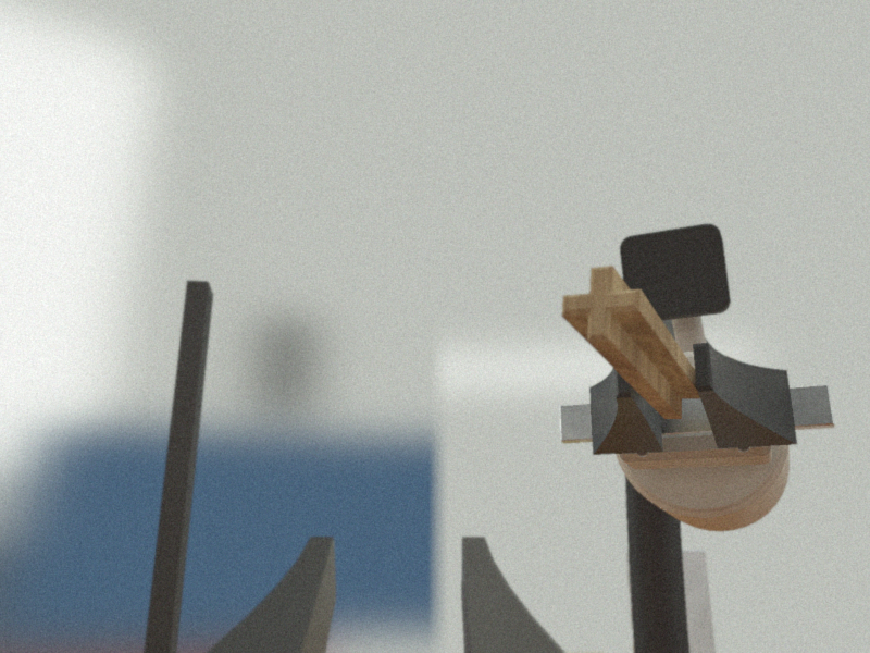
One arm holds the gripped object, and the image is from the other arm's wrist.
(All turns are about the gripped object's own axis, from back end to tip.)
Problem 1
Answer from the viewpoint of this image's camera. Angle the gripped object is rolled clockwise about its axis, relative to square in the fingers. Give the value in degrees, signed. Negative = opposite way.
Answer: 5
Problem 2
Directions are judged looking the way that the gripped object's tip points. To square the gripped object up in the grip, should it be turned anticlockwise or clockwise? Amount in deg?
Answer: clockwise, 5 degrees
